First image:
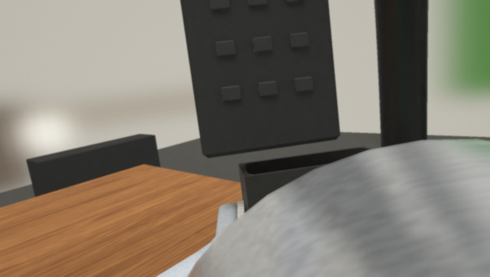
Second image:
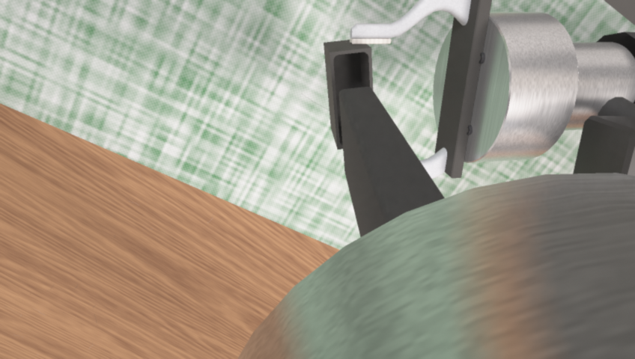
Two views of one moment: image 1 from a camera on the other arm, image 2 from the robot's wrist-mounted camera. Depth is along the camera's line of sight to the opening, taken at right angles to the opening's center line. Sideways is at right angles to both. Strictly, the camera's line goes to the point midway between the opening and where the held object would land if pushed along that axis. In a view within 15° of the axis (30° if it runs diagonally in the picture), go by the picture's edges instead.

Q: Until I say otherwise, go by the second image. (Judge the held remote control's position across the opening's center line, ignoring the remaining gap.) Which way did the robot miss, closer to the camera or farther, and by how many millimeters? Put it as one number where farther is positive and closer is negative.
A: +11.7 mm
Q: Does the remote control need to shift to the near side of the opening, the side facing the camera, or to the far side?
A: near
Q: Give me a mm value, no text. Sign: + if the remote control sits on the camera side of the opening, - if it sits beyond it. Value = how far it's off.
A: -11.7
